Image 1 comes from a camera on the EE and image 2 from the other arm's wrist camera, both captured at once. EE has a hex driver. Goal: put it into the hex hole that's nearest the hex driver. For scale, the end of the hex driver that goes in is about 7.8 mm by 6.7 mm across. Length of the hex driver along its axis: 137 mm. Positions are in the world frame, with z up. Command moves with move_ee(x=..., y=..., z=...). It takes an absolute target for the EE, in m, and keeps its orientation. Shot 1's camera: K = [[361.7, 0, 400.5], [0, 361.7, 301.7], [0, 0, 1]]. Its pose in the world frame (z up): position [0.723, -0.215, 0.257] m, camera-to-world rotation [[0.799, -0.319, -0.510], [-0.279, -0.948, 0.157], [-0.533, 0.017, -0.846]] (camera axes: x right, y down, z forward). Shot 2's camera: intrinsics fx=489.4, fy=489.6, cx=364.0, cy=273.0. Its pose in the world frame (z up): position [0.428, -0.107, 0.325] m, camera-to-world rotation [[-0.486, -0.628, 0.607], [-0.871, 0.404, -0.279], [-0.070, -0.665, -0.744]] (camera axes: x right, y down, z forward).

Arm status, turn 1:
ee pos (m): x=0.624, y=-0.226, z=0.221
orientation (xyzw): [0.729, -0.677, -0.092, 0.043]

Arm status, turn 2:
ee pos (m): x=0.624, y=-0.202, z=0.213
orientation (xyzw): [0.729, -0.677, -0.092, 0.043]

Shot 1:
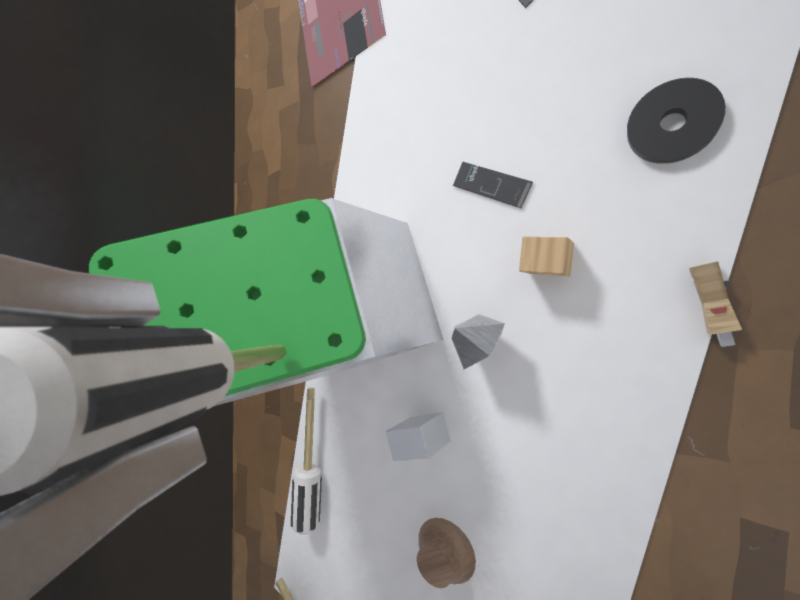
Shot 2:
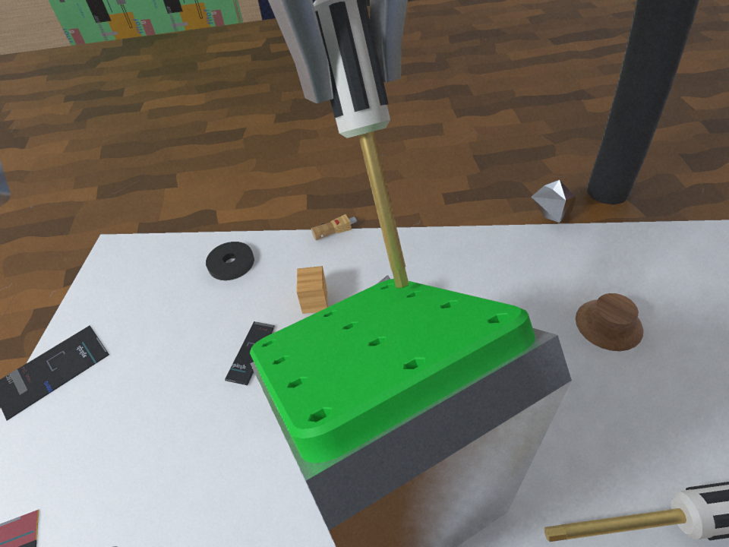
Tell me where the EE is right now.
x=0.624, y=-0.202, z=0.213

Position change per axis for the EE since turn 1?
x=0.000, y=0.024, z=-0.008
